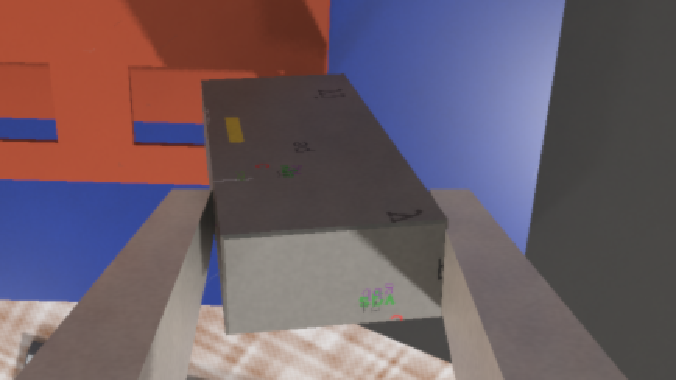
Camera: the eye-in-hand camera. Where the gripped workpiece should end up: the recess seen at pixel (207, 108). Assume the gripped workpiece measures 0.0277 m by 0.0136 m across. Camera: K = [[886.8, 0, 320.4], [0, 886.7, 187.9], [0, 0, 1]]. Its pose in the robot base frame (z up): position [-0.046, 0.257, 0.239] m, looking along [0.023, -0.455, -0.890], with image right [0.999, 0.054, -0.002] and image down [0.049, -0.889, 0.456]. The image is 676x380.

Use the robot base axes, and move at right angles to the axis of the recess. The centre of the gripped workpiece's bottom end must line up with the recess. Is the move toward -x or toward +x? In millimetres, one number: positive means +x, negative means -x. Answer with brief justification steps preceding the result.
Move to the right ≈ -13.2 mm, along [0.98, -0.19, 0.00]
Move away from the viewer ≈ 7.3 mm, along [-0.19, -0.98, 0.00]
x: -13.2 × 0.98 + 7.3 × -0.19 = -14.3 mm
Final answer: -14.3
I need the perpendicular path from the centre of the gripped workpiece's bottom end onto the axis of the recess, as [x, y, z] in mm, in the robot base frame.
[-14.3, -4.7, 0.0]
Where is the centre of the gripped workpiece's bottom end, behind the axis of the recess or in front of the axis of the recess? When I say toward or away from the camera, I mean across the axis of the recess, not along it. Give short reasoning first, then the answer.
Leading end at [274, 110], recess at [207, 108]
Gap along the axis ≈ 10.3 mm
Pushed straight in, it lands at [276, 91]
Its miss has a component of 32.6 px toward the viewer
Scale that way ≈ 4.48 px/mm
Offset = 32.6 / 4.48 = 7.3 mm
Final answer: in front
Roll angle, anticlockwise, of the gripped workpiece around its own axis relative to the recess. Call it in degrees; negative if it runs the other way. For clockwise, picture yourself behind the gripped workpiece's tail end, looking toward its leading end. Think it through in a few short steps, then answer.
Across its leading end, its midline runs from [205, 113] to [341, 106]
Matched to the recess, that would run from [205, 111] to [341, 108]
So it's rolled about 2° anticlockwise
Final answer: 2
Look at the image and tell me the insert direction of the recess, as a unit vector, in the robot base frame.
[0.00, 0.00, -1.00]
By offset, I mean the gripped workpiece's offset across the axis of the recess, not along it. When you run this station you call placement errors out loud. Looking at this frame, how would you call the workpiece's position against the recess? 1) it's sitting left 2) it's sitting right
2
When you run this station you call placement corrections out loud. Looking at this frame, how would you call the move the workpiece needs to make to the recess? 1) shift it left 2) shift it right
1
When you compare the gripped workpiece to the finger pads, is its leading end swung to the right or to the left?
left
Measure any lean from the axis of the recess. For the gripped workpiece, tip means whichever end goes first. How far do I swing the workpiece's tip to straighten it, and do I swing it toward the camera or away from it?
7°, toward the camera
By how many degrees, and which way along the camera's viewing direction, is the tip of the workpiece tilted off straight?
7° away from the camera
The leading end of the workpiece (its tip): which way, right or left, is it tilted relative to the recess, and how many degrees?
Left, 8°
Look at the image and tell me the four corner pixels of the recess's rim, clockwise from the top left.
[127, 65], [283, 70], [282, 149], [133, 145]
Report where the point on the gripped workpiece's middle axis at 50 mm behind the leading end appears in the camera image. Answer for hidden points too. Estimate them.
[311, 210]
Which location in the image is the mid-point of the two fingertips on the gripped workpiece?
[320, 208]
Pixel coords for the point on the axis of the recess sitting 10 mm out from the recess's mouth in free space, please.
[201, 127]
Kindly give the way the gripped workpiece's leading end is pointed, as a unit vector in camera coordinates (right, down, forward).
[-0.16, -0.37, 0.92]
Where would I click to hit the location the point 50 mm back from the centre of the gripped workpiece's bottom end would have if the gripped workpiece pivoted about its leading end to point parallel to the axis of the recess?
[257, 239]
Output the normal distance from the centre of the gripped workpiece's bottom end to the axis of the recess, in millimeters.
15.1 mm
